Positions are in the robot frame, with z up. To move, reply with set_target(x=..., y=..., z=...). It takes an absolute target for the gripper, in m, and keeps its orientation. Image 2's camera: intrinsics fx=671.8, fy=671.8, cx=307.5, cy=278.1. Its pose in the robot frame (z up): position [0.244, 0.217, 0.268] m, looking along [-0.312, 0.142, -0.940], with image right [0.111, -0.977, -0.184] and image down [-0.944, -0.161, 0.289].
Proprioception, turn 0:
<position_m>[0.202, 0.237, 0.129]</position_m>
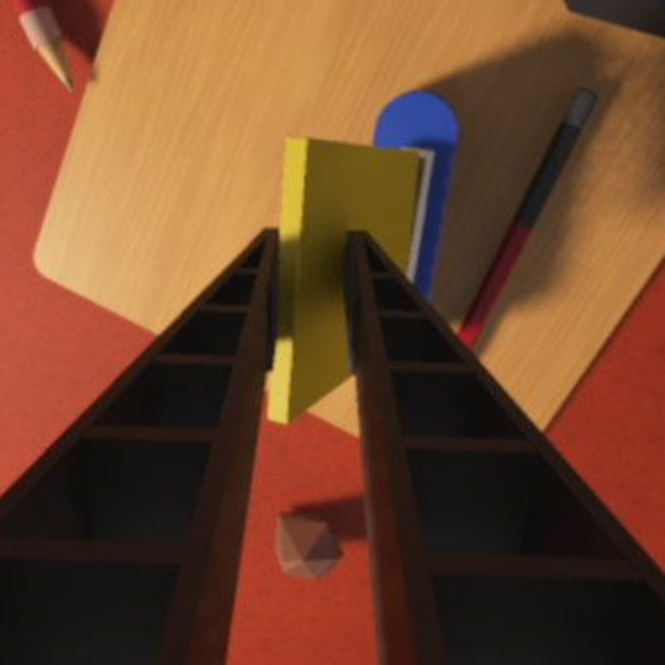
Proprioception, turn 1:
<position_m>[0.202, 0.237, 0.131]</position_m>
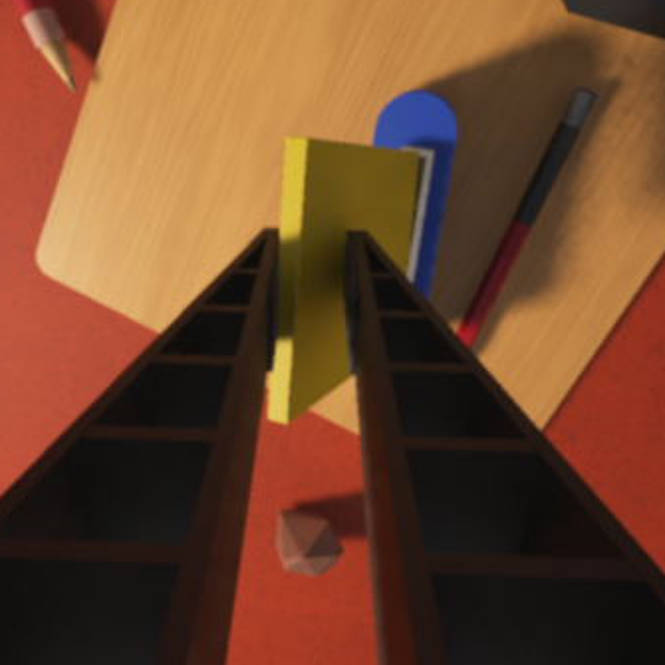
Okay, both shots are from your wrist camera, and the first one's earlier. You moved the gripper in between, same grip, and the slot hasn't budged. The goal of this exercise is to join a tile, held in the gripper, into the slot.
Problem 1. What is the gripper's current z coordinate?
0.131 m
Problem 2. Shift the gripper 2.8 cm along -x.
set_target(x=0.174, y=0.237, z=0.131)
